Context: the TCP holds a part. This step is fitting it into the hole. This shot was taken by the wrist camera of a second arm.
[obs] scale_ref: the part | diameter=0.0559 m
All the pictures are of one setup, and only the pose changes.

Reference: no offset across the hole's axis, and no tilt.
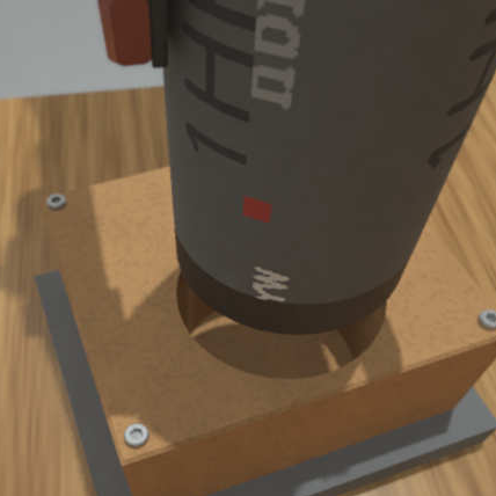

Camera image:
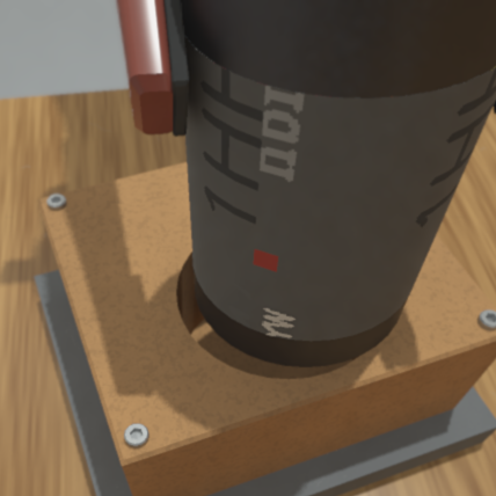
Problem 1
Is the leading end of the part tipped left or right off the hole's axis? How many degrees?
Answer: right, 1.6°
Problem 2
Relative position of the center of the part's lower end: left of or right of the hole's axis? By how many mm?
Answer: right, 4 mm
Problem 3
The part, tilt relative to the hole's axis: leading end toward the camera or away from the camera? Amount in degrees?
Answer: toward, 1.6°
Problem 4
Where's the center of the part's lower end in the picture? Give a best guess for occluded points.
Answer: (297,288)
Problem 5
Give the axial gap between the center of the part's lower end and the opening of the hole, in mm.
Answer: 1 mm

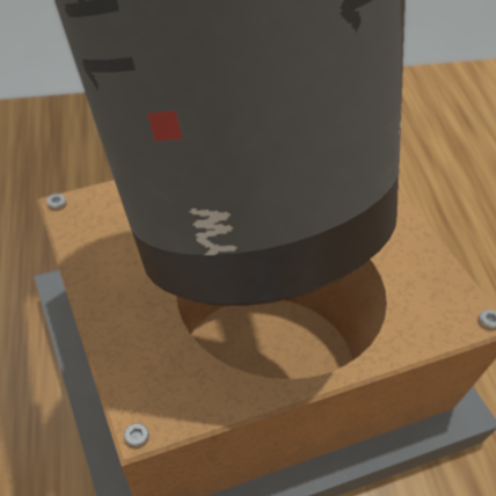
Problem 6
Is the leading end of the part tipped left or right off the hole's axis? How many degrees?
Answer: right, 14.9°
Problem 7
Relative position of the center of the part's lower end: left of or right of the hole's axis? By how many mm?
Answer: left, 6 mm
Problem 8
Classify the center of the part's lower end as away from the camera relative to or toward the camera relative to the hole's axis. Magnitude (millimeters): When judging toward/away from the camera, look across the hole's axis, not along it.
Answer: toward, 9 mm
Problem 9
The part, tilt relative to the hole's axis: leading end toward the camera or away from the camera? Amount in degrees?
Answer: toward, 14.4°
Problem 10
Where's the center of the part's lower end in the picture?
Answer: (264,238)
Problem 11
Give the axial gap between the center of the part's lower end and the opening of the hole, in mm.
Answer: 26 mm

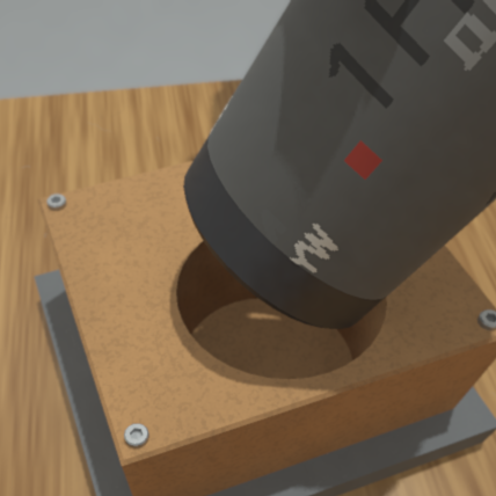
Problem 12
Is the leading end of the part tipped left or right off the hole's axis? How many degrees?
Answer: left, 30.1°
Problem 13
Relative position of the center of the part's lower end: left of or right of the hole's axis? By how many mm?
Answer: left, 3 mm
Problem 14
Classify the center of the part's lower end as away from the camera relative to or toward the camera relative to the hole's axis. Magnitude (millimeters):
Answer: away, 1 mm
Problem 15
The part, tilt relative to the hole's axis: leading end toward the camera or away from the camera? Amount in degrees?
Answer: toward, 16.5°
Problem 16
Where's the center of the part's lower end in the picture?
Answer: (275,246)
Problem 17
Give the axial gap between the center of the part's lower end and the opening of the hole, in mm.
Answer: 15 mm

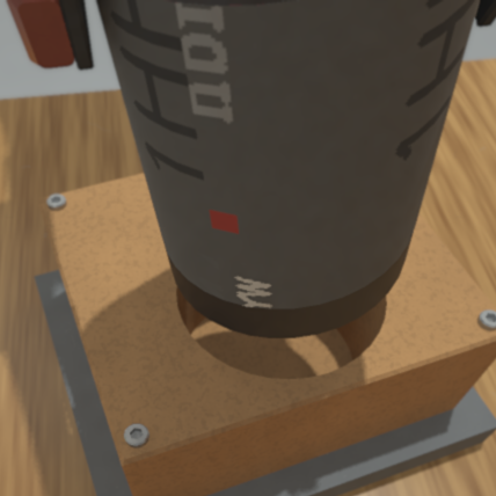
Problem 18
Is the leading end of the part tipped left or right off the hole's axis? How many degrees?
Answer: right, 7.1°
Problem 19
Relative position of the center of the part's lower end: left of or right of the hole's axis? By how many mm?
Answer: left, 1 mm
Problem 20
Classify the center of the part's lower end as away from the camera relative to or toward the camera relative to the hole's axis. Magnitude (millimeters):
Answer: toward, 3 mm
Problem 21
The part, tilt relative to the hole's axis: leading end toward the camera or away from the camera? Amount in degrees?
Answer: away, 3.1°
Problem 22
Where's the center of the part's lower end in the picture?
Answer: (284,247)
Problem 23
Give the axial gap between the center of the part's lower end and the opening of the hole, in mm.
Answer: 18 mm

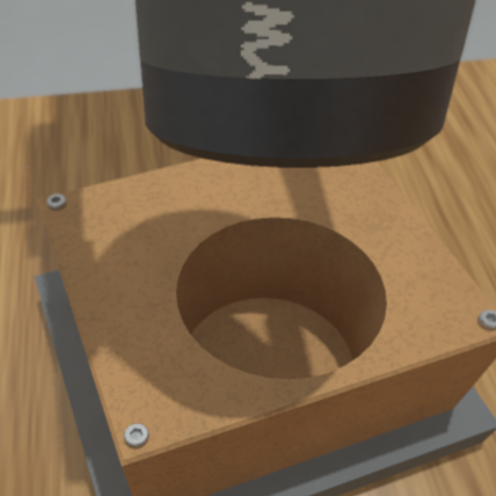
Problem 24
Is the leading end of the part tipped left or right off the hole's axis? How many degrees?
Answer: right, 4.1°
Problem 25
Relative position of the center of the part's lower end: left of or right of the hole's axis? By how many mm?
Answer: left, 4 mm
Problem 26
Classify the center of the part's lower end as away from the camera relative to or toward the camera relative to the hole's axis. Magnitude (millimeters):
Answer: toward, 1 mm
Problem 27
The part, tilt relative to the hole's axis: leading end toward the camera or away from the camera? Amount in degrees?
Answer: toward, 20.3°
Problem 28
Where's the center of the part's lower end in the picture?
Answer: (288,128)
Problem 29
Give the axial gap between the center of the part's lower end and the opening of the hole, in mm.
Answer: 47 mm

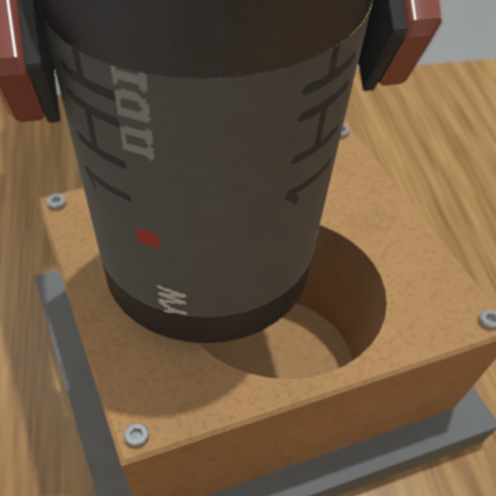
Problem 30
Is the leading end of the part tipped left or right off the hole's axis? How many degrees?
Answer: 0.0°
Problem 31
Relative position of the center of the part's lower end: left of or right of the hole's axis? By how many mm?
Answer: left, 21 mm
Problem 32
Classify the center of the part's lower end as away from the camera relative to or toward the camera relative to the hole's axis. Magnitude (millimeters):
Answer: away, 5 mm
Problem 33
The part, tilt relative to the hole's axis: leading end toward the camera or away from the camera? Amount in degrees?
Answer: 0.0°
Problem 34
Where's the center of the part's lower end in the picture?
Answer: (206,265)
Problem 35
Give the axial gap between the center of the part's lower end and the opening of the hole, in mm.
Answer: 2 mm

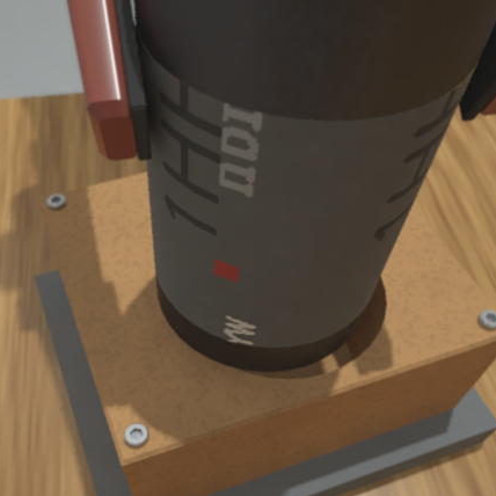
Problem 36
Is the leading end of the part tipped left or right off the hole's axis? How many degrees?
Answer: left, 1.8°
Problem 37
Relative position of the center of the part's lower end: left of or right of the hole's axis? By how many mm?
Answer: left, 6 mm
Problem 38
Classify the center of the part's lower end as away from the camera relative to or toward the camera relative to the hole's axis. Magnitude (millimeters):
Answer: toward, 2 mm
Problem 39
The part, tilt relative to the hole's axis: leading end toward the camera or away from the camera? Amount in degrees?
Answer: 0.0°
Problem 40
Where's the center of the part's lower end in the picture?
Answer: (259,289)
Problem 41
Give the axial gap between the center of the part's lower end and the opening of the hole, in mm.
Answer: 1 mm
